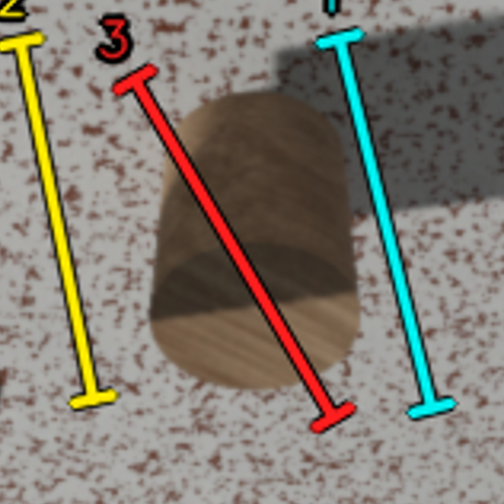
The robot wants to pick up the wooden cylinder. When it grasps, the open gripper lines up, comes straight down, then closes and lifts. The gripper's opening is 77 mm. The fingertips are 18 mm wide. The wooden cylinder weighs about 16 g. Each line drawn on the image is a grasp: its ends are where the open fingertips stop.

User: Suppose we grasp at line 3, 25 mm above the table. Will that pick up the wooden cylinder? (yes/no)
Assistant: yes
